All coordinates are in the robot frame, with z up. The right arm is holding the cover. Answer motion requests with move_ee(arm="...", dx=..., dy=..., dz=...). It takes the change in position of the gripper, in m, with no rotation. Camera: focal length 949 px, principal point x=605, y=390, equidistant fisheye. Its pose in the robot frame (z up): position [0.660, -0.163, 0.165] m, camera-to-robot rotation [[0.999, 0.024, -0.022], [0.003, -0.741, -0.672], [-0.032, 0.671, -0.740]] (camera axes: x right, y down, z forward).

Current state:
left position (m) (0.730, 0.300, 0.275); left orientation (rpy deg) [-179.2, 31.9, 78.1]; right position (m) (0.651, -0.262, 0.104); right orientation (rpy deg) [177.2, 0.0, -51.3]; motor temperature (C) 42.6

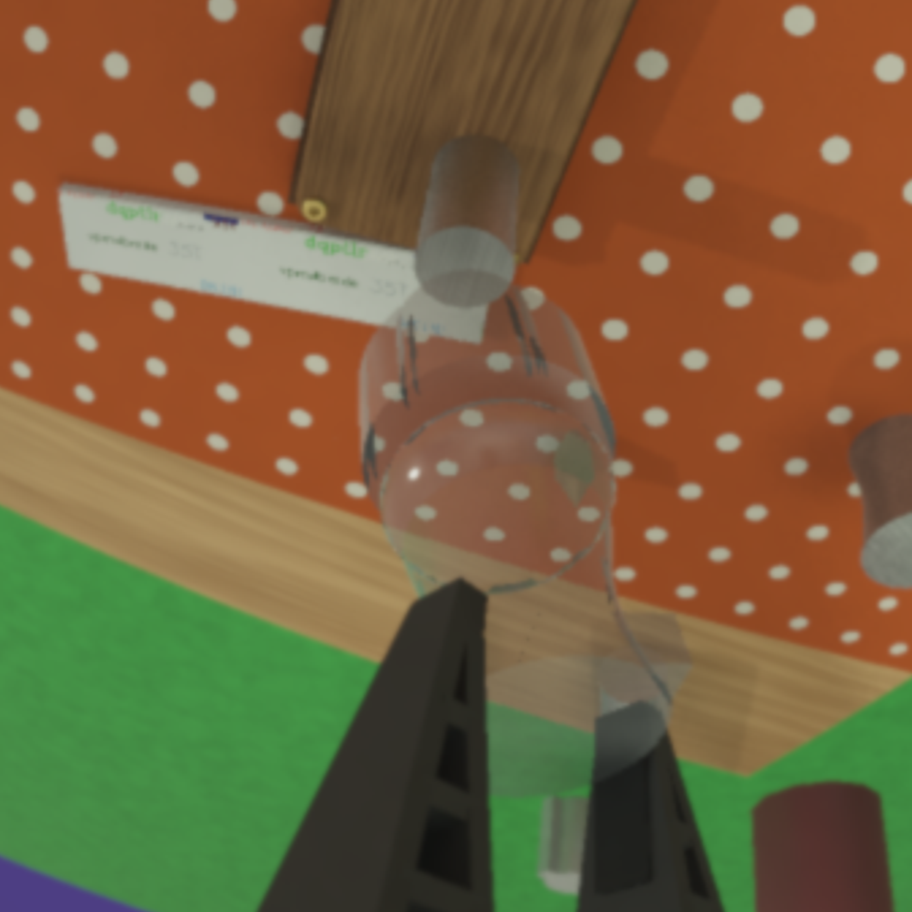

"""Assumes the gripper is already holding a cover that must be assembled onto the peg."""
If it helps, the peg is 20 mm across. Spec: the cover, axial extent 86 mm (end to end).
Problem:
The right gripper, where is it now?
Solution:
(0.651, -0.262, 0.104)
